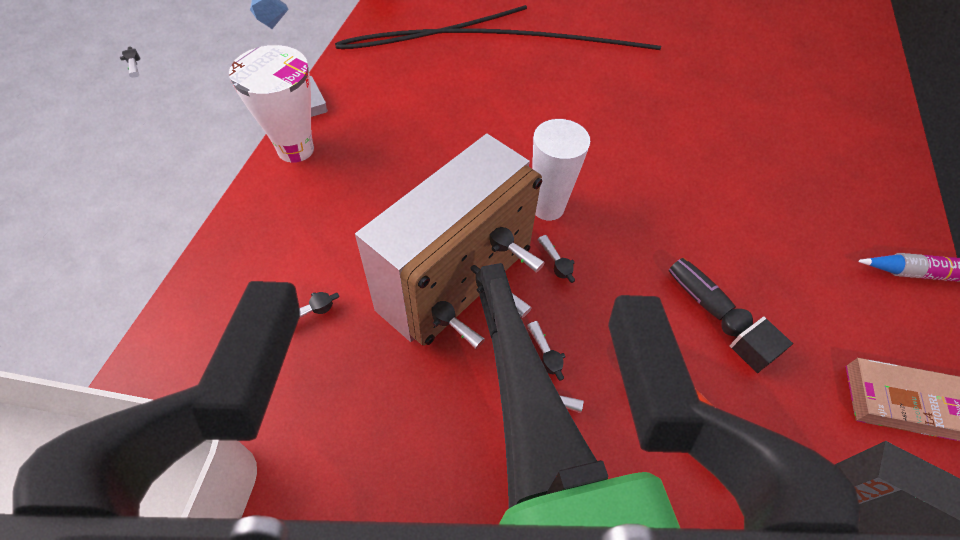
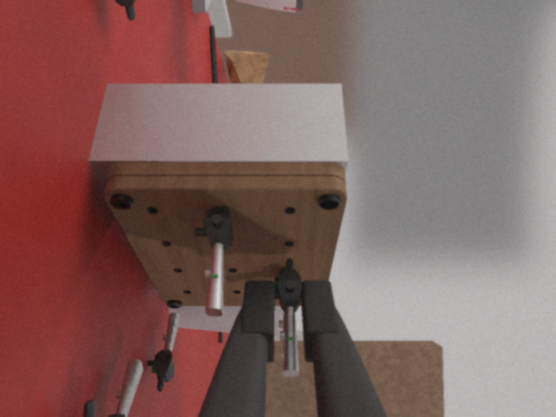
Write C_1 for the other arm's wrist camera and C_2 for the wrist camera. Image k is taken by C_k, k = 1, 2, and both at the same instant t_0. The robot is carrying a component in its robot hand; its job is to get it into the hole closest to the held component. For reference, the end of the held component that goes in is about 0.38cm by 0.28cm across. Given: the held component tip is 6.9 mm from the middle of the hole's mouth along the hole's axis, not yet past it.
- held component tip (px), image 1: (472, 266)
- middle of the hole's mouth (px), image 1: (464, 258)
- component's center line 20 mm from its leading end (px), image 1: (499, 290)
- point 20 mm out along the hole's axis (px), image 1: (492, 279)
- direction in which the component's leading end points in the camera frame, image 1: [-0.71, -0.60, 0.37]
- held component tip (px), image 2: (289, 260)
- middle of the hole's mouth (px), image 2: (288, 243)
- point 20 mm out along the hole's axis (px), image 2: (289, 297)
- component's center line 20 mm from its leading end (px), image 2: (290, 315)
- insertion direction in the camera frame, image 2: [0.00, -0.86, 0.51]
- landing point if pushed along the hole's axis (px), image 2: (289, 242)
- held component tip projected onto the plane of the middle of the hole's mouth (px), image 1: (462, 259)
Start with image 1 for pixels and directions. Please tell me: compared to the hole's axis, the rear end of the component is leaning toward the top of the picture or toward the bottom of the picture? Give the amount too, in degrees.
down, 2°
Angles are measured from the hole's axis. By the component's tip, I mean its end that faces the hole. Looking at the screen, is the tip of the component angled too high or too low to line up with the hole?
Too high
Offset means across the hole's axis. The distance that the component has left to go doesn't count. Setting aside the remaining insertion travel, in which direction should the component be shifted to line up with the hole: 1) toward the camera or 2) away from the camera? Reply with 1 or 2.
2
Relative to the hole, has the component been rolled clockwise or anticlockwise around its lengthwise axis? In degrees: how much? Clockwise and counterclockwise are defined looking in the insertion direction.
Hard to tell from this view: somewhere between 24° clockwise and 9° anticlockwise. A closer look or another angle would help.
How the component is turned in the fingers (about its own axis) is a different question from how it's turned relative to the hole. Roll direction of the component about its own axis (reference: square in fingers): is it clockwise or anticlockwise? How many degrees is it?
Hard to tell from this view: probably between 13° clockwise and 20° anticlockwise. A closer look or another angle would help.
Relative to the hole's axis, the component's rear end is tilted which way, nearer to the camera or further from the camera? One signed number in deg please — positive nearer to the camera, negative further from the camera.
+1
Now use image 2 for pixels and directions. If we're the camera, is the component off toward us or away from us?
toward us
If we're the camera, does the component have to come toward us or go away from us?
away from us
